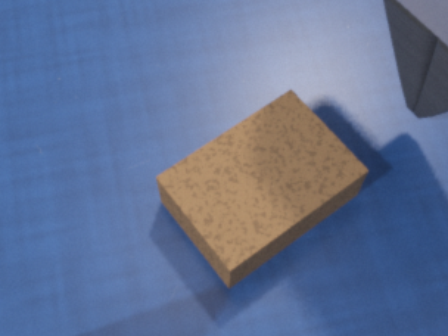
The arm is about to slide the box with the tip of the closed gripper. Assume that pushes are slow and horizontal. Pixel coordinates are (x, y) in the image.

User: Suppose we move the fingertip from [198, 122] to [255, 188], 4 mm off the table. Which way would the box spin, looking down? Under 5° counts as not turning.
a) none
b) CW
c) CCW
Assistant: a
